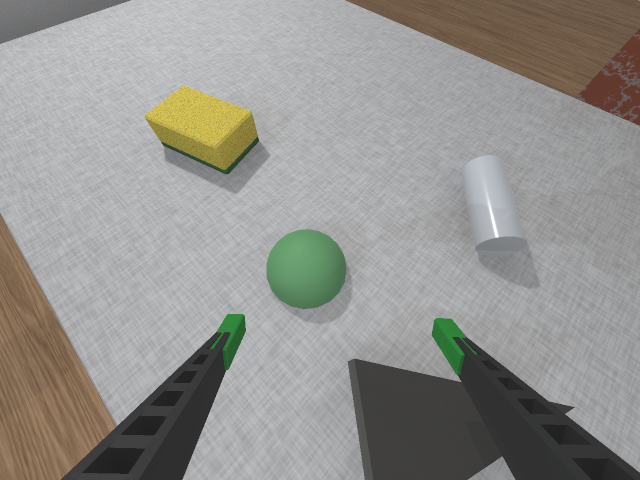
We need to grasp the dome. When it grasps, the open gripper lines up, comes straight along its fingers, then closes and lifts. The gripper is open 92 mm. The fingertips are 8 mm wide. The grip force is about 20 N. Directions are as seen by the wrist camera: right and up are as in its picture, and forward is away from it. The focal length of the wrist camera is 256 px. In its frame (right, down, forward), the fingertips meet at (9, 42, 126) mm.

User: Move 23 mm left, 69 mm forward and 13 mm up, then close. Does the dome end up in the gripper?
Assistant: No
